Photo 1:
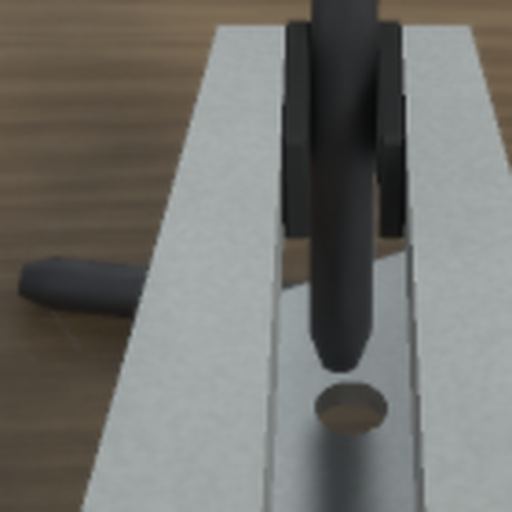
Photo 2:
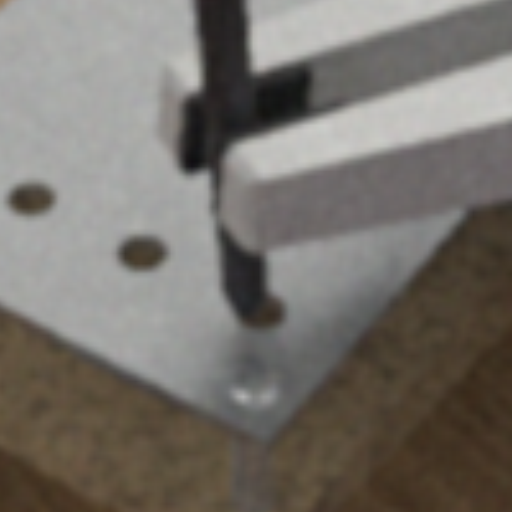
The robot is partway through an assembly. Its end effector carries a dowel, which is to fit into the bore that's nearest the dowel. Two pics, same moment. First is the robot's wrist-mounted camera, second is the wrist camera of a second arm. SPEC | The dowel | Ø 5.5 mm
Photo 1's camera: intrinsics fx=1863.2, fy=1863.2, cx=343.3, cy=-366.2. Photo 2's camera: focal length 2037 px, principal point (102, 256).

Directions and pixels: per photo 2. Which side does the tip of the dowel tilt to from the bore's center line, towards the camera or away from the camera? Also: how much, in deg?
Away, 2°

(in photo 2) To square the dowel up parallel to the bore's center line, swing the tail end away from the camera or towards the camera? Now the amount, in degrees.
Away, 2°

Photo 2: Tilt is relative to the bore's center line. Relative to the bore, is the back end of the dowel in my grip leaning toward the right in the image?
No

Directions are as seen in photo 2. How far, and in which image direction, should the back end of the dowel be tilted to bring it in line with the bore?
3° to the right

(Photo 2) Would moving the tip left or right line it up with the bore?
Right

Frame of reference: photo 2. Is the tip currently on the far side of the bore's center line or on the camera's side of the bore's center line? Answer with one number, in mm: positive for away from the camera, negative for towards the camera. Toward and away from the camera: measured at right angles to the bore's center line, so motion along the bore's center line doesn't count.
-2

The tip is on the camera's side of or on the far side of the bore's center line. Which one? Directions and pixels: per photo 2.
Camera's side
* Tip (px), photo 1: (339, 360)
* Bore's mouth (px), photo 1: (351, 407)
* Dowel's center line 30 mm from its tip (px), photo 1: (344, 47)
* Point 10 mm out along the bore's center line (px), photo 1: (353, 312)
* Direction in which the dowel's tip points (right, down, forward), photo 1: [-0.01, 0.96, 0.27]
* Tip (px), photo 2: (246, 306)
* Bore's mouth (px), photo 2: (260, 310)
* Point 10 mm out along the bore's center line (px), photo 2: (261, 250)
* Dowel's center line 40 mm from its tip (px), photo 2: (224, 44)
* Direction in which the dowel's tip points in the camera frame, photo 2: [0.11, 0.68, 0.73]
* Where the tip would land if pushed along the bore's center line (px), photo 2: (246, 323)
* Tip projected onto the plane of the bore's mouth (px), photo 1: (339, 387)
